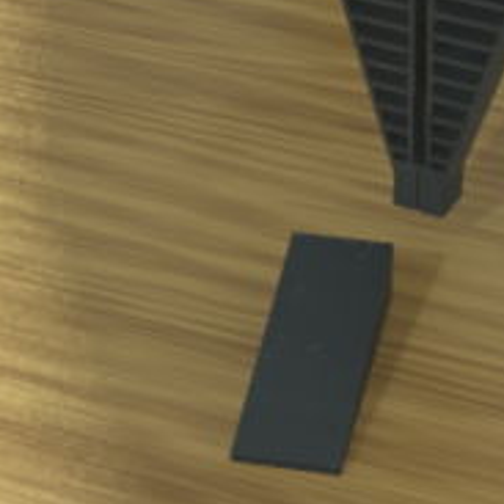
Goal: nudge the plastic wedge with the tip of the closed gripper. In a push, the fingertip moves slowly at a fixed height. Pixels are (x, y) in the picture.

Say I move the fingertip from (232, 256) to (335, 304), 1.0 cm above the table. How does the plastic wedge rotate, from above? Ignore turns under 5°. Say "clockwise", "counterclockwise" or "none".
clockwise
